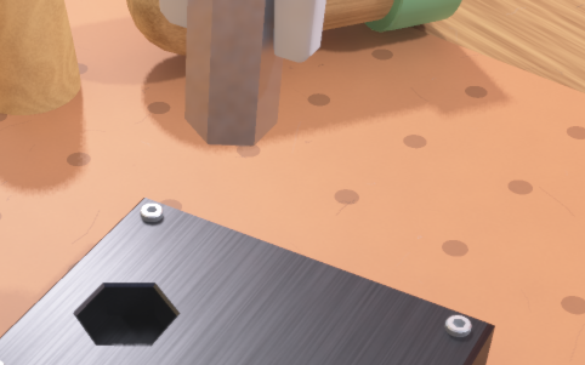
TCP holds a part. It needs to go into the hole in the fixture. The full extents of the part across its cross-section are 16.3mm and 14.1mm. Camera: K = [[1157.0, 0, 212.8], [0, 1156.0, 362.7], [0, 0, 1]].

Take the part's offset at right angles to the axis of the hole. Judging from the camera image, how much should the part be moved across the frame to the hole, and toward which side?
20 mm toward the left

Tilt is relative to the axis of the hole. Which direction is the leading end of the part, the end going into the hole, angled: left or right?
left

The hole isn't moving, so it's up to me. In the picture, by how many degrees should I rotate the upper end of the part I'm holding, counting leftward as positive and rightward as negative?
2°

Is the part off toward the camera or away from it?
away

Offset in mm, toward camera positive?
-13 mm
